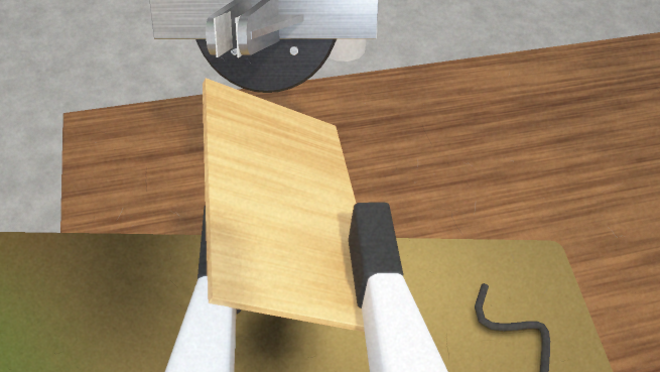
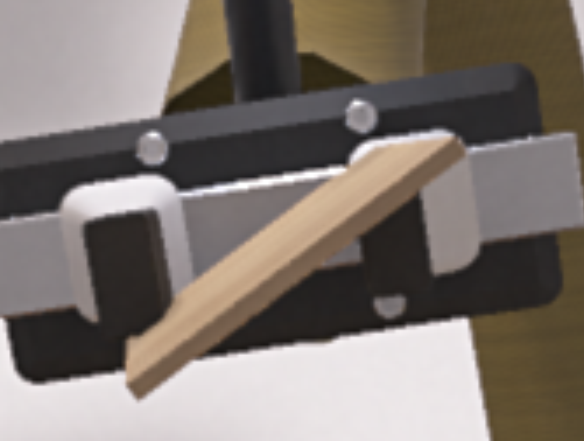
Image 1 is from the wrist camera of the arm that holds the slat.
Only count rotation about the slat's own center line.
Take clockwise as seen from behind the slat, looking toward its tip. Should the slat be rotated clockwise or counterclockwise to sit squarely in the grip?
Counterclockwise

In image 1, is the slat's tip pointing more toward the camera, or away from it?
Away

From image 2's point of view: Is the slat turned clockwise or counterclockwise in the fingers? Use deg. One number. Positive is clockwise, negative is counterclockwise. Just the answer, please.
-28

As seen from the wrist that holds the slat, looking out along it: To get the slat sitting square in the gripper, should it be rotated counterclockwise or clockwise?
Counterclockwise

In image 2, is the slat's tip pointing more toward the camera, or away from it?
Toward
